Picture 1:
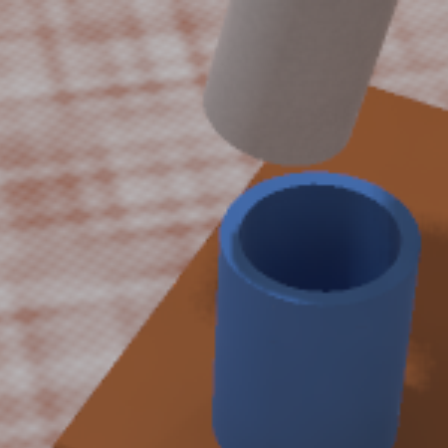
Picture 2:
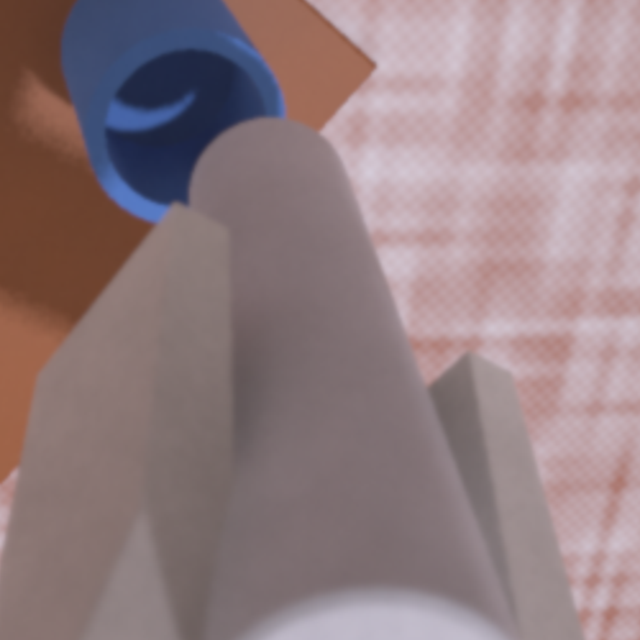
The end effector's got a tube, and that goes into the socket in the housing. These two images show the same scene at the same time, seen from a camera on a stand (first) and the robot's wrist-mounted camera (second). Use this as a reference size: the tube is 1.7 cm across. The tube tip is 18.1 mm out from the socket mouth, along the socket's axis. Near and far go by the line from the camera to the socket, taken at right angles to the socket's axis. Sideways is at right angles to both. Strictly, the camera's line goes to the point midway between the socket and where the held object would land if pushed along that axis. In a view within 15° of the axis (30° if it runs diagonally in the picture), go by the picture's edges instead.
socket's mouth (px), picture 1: [320, 237]
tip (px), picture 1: [277, 111]
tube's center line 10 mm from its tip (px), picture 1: [300, 40]
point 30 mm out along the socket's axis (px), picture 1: [338, 19]
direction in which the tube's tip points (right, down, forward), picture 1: [-0.20, 0.56, 0.81]
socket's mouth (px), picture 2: [186, 130]
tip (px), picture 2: [269, 197]
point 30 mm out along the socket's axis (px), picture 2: [237, 237]
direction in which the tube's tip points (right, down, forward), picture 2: [0.00, -0.45, 0.89]
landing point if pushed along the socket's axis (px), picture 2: [235, 137]
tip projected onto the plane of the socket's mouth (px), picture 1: [269, 238]
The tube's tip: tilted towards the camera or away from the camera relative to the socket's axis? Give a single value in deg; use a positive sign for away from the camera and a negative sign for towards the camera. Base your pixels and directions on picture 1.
3
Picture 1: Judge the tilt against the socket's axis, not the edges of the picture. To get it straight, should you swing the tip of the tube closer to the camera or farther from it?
closer
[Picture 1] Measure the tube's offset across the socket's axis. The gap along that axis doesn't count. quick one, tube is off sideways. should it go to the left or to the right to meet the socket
to the right
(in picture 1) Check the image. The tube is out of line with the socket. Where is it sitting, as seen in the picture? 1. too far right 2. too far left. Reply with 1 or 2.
2
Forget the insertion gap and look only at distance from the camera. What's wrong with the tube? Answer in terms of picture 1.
Too close to the camera.
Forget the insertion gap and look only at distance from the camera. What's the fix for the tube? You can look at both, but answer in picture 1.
Move it away from the camera.
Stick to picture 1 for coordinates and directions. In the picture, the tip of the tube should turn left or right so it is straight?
right
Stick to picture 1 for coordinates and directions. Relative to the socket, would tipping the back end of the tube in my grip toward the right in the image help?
No
